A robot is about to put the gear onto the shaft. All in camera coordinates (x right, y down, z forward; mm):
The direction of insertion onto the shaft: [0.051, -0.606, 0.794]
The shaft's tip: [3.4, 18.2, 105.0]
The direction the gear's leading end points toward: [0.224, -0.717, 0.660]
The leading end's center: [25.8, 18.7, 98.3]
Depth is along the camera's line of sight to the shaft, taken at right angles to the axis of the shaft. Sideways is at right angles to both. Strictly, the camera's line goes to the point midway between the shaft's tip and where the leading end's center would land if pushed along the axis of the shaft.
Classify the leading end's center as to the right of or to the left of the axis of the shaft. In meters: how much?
right, 0.0229 m

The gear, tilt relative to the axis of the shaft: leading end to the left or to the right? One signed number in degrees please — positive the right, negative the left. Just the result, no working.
+11

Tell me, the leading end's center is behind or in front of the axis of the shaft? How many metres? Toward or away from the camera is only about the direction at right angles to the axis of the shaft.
in front, 0.0004 m

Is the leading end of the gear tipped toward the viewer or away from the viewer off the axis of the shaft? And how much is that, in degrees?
toward, 8°
